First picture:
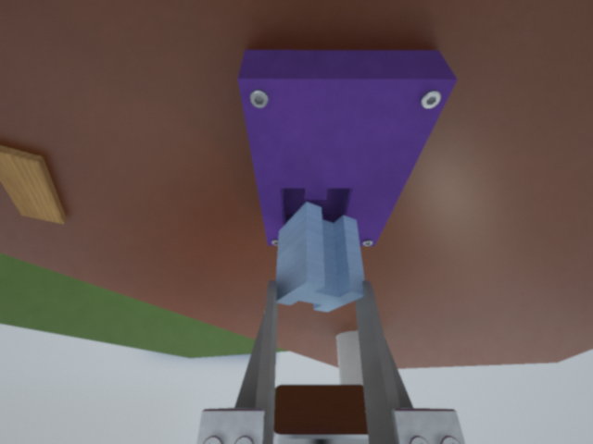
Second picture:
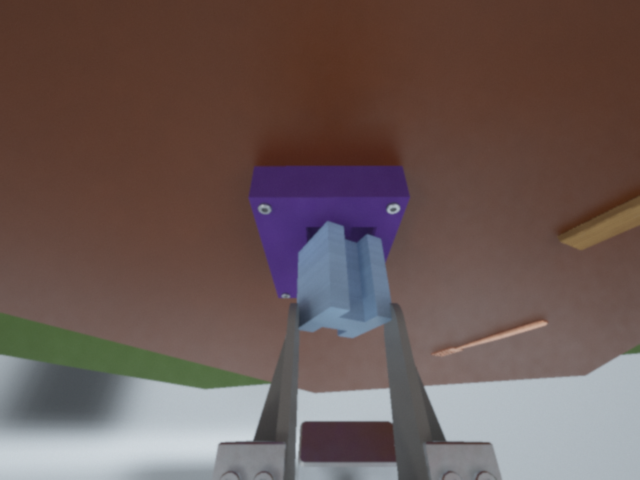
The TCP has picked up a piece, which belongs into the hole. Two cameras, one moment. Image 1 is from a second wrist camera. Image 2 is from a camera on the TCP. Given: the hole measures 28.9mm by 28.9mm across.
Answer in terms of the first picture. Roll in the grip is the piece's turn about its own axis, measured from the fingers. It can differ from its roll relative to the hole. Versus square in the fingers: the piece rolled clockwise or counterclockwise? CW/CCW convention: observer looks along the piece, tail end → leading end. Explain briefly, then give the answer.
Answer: Across its leading end, its midline runs from (291, 217) to (339, 233)
Square in the fingers, that would run from (288, 225) to (344, 226)
So it's rolled about 29° clockwise
Answer: Clockwise
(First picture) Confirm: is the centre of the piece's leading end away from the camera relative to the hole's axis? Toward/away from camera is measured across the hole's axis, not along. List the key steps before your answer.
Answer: The first picture: leading end at (316, 225), hole at (314, 210)
The second picture: leading end at (338, 246), hole at (339, 246)
Let g be the gap along the axis, d the offset away from the first picture's camera, and s the offset to the right in the first picture
s ≈ 0.5 mm
In the first picture it looks 7.6 mm out along the axis: 0.8 g + 0.6 d = 7.6
In the second picture it looks -0.1 mm out along the axis: 0.84 g - 0.55 d = -0.1
Solving: g = 4.4 mm, d = 6.8 mm
Answer: Yes
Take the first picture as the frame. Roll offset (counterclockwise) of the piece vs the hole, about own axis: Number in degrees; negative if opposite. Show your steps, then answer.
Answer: Across its leading end, its midline runs from (291, 217) to (339, 233)
Matched to the hole, that would run from (288, 225) to (344, 226)
So it's rolled about 29° clockwise
Answer: -29
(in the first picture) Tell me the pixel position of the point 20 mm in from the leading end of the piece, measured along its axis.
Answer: (317, 263)
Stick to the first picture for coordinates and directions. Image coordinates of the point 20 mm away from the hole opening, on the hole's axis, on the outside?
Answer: (316, 247)
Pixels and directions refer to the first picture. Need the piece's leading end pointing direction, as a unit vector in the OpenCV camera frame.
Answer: [0.01, -0.83, 0.56]
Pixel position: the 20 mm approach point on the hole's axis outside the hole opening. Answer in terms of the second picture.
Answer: (341, 284)
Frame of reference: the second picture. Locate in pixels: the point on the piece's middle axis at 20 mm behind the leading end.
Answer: (340, 286)
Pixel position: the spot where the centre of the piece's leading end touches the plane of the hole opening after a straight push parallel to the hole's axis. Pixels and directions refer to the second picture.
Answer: (338, 238)
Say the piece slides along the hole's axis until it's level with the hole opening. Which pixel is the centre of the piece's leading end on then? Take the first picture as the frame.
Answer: (315, 218)
